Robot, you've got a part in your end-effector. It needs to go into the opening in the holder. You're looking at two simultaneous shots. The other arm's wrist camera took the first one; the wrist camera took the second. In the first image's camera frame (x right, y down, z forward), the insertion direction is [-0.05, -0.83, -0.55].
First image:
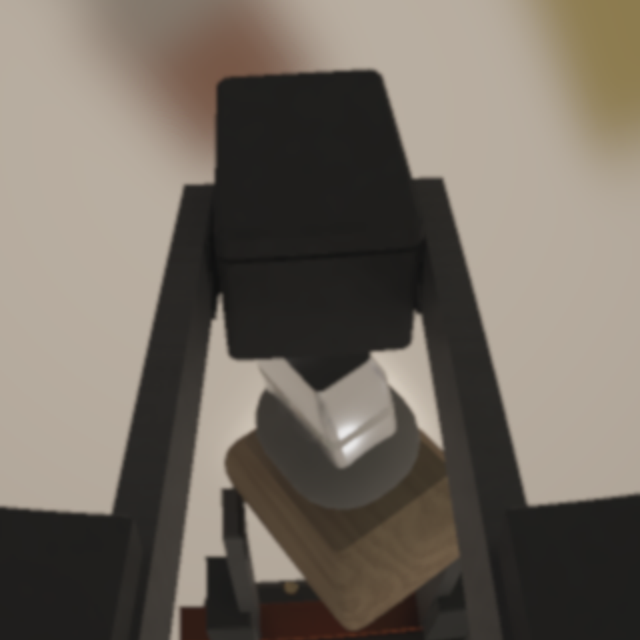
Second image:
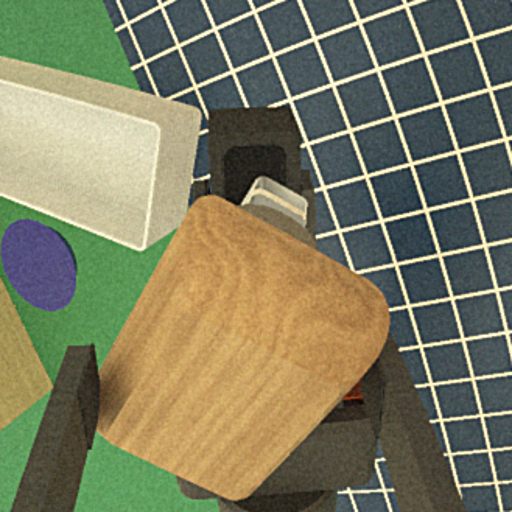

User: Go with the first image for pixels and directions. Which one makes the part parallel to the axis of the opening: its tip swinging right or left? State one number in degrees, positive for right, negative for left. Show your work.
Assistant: Tip at (310, 339)
50 mm back along its center line: (347, 467)
If it were straight, that would be at (311, 474)
The difference has a component of 35.6 px right
At about 4.16 px/mm, that's 35.6 / 4.16 = 8.6 mm
Its rear end leans asin(8.6 / 50) = 10° that way, so its tip points left
Final answer: +10
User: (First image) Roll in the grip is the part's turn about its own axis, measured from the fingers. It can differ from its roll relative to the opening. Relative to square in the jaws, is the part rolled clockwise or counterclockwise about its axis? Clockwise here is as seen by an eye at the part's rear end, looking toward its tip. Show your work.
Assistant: Across its tip, its midline runs from (282, 357) to (337, 321)
Square in the fingers, that would run from (276, 345) to (343, 333)
So it's rolled about 30° clockwise
Final answer: Clockwise
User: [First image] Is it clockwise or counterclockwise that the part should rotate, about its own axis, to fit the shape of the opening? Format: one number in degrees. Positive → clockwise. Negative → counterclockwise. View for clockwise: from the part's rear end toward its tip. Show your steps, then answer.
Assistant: Across its tip, its midline runs from (282, 357) to (337, 321)
Matched to the opening, that would run from (276, 345) to (343, 333)
So it's rolled about 30° clockwise
Final answer: -30
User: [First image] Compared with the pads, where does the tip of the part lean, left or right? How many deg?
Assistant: 10° left
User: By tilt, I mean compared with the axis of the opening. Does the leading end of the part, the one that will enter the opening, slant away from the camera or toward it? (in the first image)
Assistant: toward
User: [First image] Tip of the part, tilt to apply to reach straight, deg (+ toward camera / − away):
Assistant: -2°
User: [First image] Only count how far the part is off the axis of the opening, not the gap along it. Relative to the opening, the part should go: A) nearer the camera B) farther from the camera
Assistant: A
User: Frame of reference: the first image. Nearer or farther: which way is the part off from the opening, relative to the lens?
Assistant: Farther
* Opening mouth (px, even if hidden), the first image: (310, 264)
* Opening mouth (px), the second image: (256, 194)
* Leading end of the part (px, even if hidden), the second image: (261, 219)
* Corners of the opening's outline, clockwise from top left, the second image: (223, 148), (286, 145), (286, 238), (227, 240)
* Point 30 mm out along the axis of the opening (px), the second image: (262, 239)
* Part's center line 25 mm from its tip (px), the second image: (251, 262)
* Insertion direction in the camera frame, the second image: [0.02, -0.58, 0.82]
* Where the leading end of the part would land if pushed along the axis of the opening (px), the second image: (256, 185)
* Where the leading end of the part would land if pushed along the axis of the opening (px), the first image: (308, 251)
